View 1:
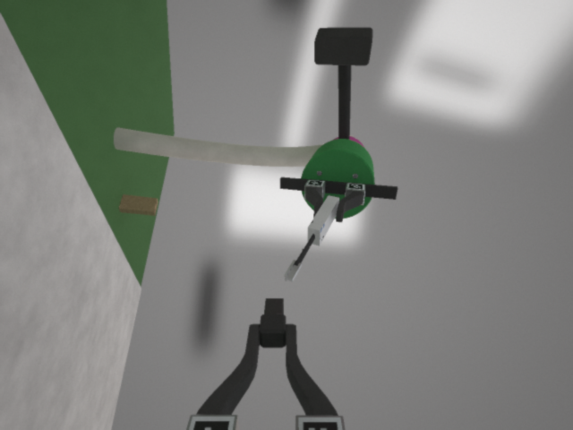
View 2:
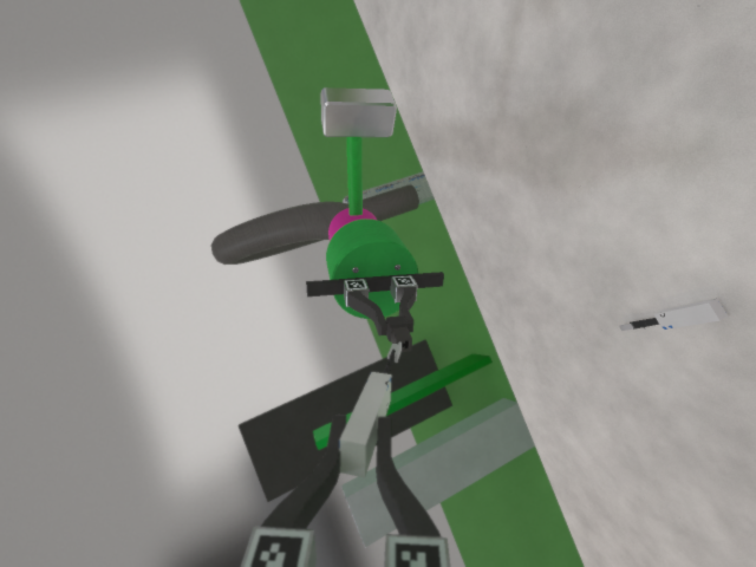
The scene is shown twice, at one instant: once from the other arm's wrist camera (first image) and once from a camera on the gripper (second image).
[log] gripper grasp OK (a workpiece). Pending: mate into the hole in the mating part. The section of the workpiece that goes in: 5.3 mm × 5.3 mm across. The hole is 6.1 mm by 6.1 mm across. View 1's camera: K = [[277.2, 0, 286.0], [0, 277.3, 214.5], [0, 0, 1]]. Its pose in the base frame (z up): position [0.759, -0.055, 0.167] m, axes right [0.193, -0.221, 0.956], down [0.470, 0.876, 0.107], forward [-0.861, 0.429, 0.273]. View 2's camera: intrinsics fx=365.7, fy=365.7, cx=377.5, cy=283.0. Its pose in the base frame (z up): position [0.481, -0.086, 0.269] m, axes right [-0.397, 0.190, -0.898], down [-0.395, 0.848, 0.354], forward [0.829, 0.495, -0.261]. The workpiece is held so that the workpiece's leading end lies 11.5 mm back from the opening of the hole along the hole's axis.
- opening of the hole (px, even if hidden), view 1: [274, 305]
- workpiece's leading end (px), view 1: [288, 279]
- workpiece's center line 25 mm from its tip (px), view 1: [304, 252]
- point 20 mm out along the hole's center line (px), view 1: [276, 282]
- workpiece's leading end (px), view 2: [397, 345]
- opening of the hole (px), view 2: [403, 345]
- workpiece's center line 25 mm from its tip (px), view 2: [388, 368]
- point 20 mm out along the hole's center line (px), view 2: [413, 366]
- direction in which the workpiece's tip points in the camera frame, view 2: [0.23, -0.29, 0.93]
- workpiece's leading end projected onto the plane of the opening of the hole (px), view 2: [392, 334]
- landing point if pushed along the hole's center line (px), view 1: [288, 292]
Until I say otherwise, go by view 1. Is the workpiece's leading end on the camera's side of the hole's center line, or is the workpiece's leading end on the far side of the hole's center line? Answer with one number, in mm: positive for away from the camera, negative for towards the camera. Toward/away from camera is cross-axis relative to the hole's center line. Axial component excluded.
-9.5
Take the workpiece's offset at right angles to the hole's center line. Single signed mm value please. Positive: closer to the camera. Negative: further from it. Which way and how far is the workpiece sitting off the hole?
9.5
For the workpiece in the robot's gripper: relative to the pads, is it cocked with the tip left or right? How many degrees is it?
11 deg left
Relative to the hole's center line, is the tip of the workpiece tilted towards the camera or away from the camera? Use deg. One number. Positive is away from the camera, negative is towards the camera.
11
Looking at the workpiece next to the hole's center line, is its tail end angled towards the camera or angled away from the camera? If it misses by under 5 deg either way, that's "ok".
towards
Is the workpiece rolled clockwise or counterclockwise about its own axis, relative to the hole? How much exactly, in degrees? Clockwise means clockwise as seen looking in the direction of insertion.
Can't tell exactly from this view: probably between 19 deg clockwise and 14 deg counterclockwise. I'd look again from closer, or from another side.
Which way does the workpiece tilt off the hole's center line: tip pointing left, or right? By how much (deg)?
25 deg left
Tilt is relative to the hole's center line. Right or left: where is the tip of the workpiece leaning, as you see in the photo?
left
